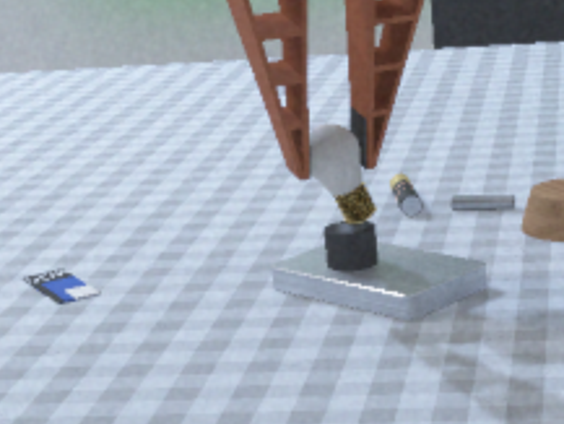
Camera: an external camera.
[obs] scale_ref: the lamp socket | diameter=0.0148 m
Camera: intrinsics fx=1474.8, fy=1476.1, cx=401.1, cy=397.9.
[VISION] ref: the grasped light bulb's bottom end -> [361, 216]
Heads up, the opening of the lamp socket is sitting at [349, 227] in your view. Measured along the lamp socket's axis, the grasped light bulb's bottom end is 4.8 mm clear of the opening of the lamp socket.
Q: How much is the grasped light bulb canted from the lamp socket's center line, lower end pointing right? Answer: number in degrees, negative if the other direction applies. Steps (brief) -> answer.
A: Lower end at [361, 216]
30 mm back along its center line: [329, 150]
If it were straight, that would be at [355, 141]
The difference has a component of 26.5 px left
At about 2.59 px/mm, that's 26.5 / 2.59 = 10.2 mm
Its rear end leans asin(10.2 / 30) = 20° that way, so its lower end points right
So: 20
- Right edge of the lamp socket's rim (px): [367, 225]
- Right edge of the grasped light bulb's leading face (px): [377, 209]
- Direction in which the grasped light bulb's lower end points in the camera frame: [0.40, 0.78, 0.48]
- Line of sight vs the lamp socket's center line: 74°
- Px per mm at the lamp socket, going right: 2.5
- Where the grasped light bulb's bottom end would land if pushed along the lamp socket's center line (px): [362, 227]
